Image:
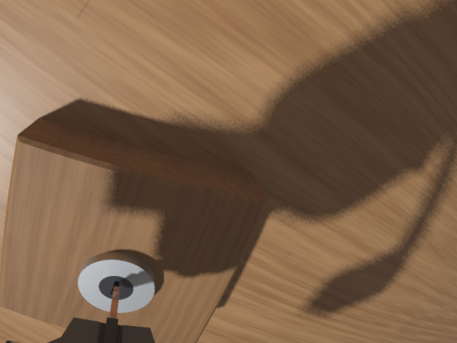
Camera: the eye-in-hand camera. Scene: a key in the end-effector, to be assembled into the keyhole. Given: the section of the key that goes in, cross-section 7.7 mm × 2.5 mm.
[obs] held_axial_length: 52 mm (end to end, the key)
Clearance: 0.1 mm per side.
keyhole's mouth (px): (116, 288)
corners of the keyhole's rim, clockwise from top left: (114, 280), (121, 282), (117, 295), (110, 293)
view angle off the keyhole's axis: 43.2 degrees
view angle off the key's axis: 43.3 degrees
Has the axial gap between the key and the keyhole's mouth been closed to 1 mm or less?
no
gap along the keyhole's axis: 3.0 mm
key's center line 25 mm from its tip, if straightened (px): (110, 335)
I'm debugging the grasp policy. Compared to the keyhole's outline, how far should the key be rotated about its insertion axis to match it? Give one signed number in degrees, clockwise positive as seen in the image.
7.4°
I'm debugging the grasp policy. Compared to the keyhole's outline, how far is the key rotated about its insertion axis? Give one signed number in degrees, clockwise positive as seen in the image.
-7.4°
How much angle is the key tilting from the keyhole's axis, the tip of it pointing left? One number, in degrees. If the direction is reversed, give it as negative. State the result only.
0.0
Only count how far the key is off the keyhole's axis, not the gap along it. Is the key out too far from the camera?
No
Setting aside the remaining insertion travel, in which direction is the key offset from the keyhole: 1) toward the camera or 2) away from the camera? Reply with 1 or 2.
1
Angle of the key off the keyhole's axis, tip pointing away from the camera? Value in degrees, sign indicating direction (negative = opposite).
0.0
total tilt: 0.0 degrees
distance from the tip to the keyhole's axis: 2.6 mm
